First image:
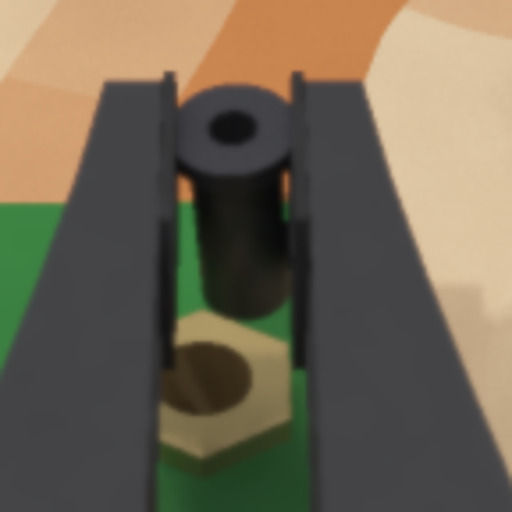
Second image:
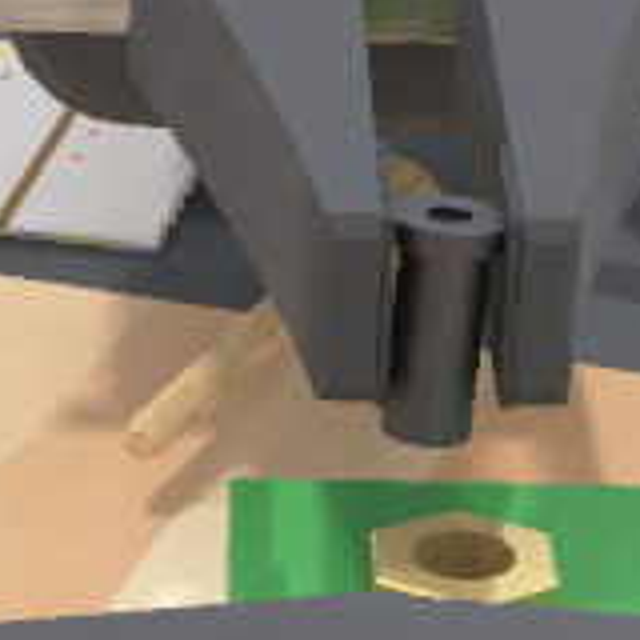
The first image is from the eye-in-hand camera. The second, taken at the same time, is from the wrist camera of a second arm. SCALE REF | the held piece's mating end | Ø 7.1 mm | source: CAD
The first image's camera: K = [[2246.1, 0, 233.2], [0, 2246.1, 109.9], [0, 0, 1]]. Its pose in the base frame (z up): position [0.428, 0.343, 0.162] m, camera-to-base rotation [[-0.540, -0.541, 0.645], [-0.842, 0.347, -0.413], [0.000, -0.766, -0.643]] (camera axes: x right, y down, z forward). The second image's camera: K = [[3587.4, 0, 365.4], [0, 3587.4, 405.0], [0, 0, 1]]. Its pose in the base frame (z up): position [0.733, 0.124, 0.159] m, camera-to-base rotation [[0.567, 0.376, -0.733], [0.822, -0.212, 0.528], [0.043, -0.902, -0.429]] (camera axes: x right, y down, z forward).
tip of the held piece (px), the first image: (246, 287)
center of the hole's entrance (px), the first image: (202, 377)
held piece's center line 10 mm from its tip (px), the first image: (238, 199)
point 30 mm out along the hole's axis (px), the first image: (198, 95)
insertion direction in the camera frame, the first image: [0.00, 0.77, 0.64]
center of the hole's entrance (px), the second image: (463, 555)
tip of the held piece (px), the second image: (425, 430)
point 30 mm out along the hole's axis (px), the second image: (485, 200)
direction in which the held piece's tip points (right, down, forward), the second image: [-0.10, 0.93, 0.36]
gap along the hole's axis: 11 mm
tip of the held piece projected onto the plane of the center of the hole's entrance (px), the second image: (418, 552)
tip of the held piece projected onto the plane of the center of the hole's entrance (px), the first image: (245, 380)
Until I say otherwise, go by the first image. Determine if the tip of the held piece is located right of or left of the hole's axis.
right
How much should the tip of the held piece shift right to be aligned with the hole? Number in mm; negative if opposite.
-4
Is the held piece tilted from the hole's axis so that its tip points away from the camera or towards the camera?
away
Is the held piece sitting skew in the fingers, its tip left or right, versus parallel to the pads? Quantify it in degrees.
3 degrees right
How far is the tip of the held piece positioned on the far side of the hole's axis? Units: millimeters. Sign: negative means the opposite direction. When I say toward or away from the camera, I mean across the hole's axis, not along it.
0
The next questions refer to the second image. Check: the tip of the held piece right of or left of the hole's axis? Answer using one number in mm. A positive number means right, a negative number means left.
-4
